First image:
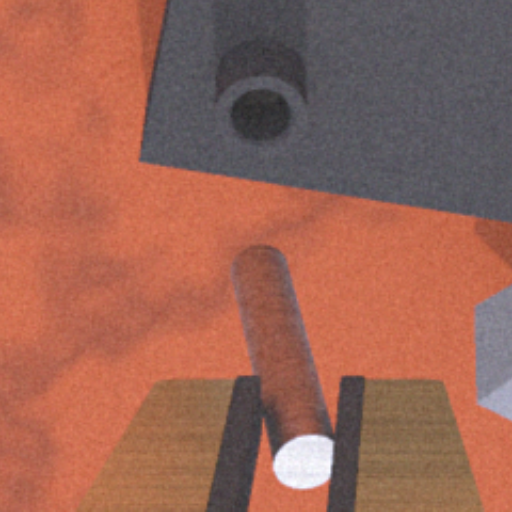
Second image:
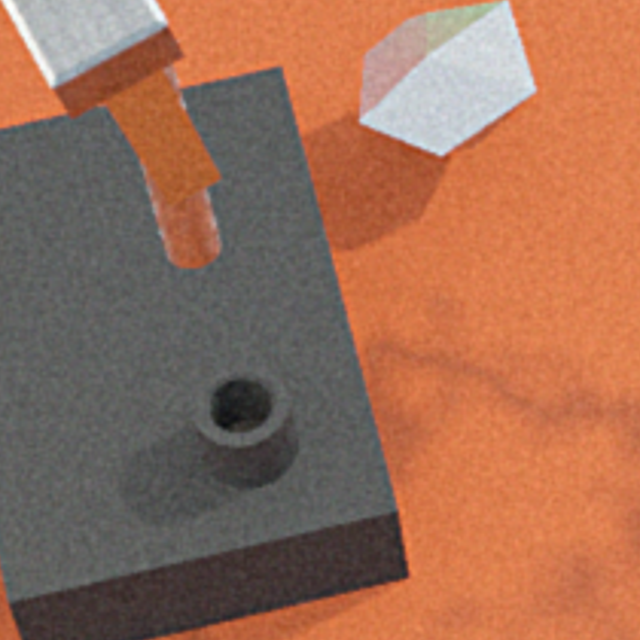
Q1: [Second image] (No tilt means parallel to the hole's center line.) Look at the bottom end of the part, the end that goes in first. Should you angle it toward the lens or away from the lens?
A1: away
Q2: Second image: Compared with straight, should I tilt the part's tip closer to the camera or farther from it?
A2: Farther from the camera.
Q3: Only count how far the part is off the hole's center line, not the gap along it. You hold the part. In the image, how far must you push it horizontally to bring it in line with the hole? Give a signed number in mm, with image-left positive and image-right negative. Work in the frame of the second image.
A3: -1.1 mm
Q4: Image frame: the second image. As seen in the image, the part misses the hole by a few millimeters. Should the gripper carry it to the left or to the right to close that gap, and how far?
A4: To the right, 1.1 mm
